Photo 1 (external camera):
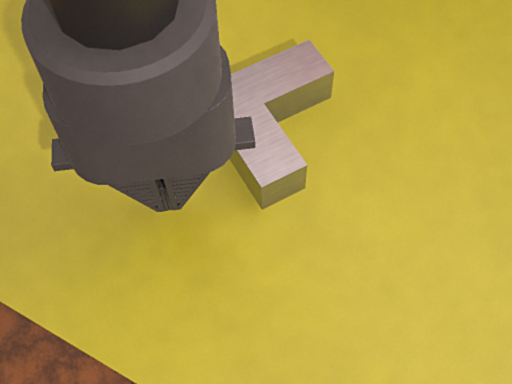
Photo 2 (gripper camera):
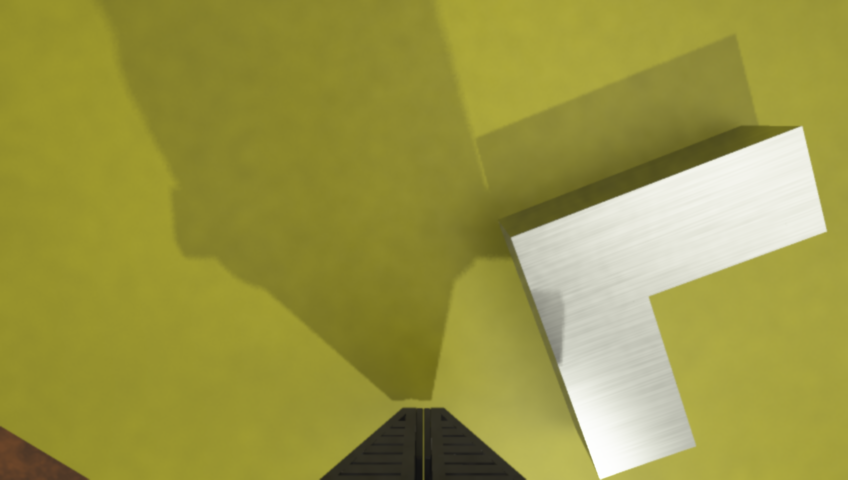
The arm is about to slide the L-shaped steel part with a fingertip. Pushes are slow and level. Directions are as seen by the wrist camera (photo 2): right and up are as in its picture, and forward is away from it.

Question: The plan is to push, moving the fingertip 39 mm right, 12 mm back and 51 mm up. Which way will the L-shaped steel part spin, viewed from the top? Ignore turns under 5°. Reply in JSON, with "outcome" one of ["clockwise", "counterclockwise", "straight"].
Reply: {"outcome": "clockwise"}
